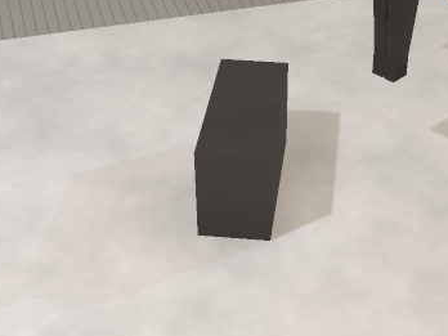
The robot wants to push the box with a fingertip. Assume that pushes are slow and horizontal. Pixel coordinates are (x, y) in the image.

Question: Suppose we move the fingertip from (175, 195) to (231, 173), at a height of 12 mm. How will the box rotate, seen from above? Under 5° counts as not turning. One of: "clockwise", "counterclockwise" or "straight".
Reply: counterclockwise
